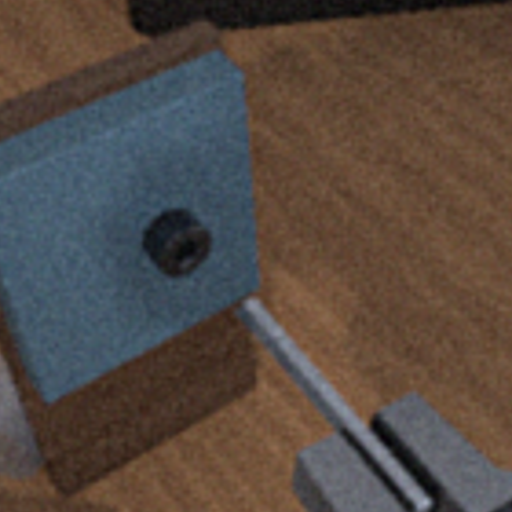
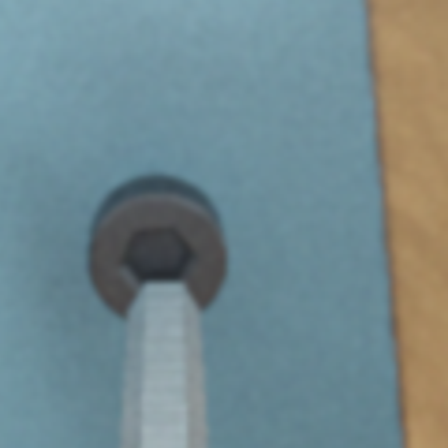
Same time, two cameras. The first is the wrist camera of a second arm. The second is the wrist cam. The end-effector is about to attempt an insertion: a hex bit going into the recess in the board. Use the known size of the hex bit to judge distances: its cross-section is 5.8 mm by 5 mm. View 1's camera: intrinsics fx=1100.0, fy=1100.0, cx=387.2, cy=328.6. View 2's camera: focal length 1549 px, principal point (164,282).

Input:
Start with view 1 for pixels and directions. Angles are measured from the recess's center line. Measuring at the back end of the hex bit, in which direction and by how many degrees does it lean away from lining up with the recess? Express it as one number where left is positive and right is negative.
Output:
+2°
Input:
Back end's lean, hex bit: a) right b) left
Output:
b
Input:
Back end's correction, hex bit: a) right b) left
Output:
a
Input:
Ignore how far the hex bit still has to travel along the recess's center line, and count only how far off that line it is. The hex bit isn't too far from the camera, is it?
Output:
No, it isn't.
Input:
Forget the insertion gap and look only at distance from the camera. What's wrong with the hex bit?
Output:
Too close to the camera.
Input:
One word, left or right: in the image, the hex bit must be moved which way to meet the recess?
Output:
left
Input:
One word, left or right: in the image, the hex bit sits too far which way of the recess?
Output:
right
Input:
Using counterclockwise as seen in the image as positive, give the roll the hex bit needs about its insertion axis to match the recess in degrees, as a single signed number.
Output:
7
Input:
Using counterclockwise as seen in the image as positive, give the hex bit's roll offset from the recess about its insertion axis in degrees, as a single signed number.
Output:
-7
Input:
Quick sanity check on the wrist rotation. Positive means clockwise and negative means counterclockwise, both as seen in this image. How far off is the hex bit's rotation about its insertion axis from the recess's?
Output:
7°
